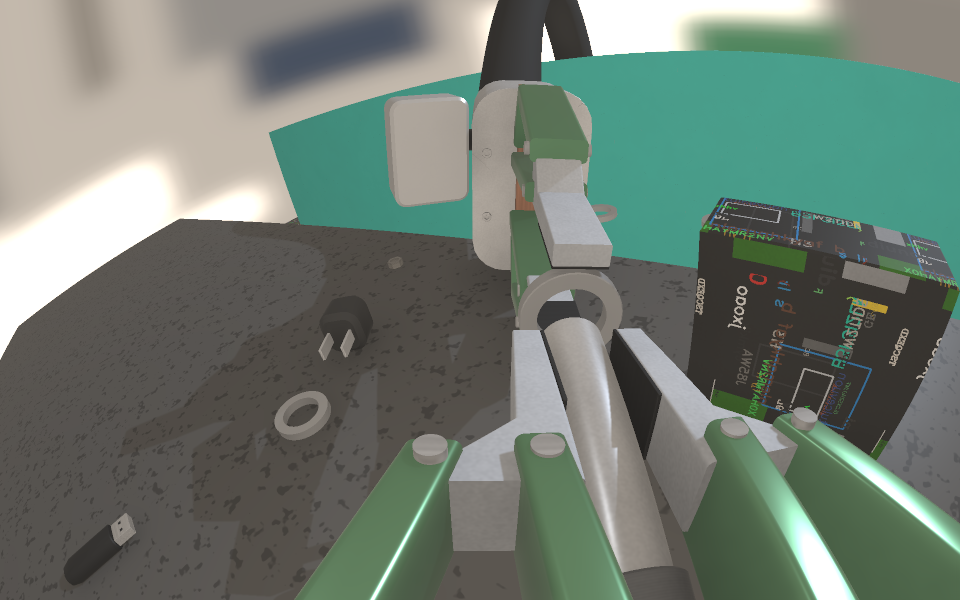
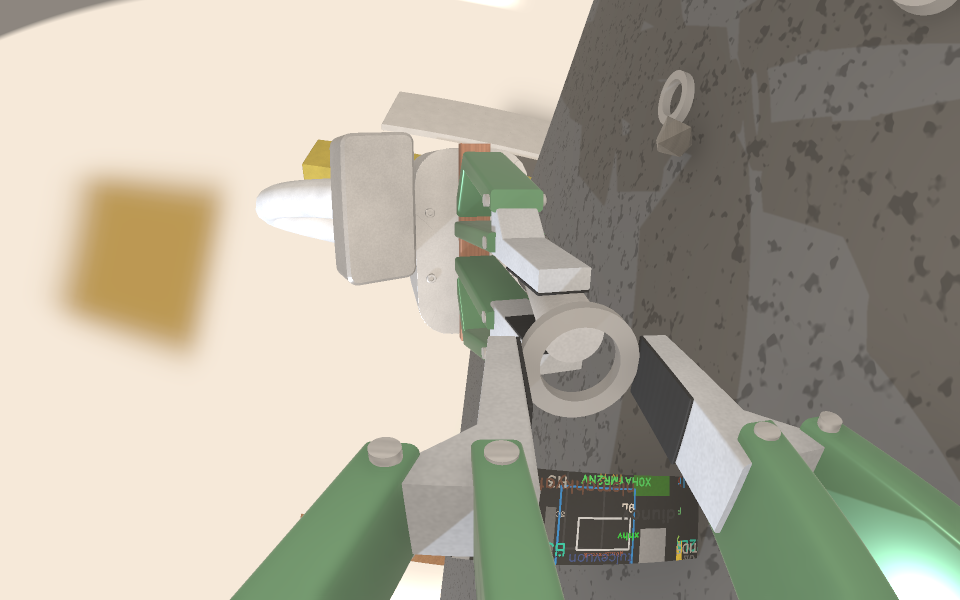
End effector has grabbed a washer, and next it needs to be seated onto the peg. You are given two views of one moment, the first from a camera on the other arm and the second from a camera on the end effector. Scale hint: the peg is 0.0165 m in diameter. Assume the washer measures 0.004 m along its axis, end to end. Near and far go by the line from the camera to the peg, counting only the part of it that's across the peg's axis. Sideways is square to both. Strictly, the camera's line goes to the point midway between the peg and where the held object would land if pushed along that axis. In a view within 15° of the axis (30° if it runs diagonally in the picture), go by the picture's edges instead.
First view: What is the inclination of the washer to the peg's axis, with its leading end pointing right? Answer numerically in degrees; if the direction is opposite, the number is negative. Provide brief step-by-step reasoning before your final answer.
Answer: Leading end at (572, 319)
10 mm back along its center line: (565, 299)
If it were straight, that would be at (565, 299)
The difference has a component of 0.0 px right
At about 3.45 px/mm, that's 0.0 / 3.45 = 0.0 mm
Its tail end leans asin(0.0 / 10) = 0° that way
Answer: 0

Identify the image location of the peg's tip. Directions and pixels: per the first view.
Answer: (569, 343)

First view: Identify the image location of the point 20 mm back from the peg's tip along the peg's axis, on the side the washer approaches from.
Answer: (557, 299)

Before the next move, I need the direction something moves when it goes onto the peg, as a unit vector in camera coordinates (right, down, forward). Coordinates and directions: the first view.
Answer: [0.00, 0.55, -0.83]

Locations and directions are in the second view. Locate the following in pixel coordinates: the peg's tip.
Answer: (573, 334)

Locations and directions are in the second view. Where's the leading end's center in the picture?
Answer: (577, 357)

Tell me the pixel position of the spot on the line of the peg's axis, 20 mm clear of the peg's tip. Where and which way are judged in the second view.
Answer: (591, 370)

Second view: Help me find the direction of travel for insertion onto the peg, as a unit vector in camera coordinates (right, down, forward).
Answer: [0.01, -0.32, 0.95]

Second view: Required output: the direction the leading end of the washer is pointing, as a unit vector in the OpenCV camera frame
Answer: [0.00, -0.33, 0.95]

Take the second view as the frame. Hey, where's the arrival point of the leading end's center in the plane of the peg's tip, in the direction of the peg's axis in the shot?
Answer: (569, 341)

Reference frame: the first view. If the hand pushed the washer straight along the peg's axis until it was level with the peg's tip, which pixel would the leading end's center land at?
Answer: (578, 341)

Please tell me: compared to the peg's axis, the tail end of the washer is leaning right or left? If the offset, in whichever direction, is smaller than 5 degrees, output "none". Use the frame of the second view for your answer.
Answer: none
